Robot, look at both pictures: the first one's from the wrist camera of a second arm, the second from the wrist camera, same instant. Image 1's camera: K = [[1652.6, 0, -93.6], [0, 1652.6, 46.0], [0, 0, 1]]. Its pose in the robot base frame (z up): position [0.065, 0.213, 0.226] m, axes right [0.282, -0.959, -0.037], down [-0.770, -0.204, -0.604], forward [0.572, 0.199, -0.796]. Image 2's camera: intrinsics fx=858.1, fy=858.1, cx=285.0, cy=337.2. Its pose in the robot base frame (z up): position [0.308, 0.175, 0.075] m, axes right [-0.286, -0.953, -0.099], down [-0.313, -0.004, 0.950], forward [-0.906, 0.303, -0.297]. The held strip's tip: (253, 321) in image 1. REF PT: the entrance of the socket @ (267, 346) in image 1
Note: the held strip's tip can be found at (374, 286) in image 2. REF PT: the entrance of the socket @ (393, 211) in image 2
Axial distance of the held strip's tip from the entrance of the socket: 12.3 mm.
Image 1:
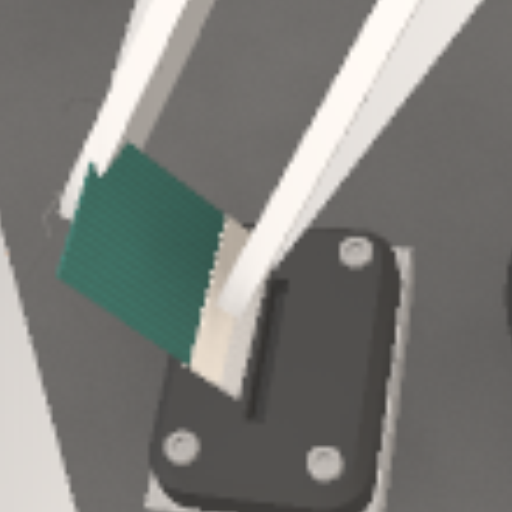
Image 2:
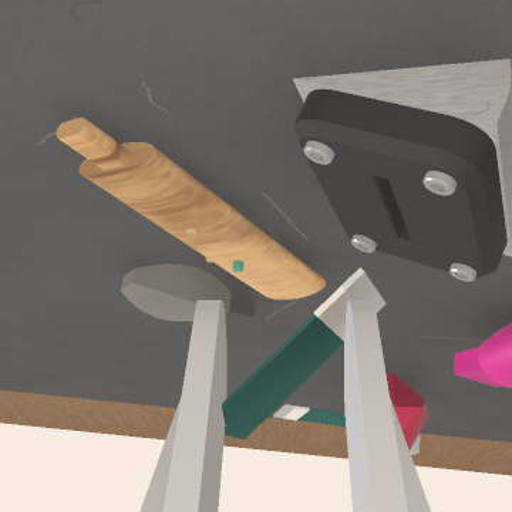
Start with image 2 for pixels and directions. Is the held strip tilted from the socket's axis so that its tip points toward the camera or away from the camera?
Toward
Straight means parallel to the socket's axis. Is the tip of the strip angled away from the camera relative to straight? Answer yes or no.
no
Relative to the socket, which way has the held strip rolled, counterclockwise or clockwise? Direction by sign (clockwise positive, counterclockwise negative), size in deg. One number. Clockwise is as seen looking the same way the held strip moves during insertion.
5.7
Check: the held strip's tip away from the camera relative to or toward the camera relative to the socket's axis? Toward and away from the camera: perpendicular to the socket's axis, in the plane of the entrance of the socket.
Away
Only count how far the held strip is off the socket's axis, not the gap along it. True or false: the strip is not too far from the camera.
False
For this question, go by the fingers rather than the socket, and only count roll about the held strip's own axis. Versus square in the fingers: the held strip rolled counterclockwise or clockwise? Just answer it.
Counterclockwise
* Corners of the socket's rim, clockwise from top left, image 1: (272, 277), (287, 278), (262, 420), (246, 419)
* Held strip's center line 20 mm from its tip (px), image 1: (158, 253)
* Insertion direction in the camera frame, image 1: [0.34, 0.64, 0.69]
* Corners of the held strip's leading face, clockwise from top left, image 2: (360, 267), (364, 271), (386, 303), (382, 299)
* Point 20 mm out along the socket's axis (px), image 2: (347, 320)
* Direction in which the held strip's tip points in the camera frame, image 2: [0.71, -0.70, -0.06]
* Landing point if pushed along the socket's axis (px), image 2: (401, 221)
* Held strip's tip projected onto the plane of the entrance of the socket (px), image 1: (270, 367)
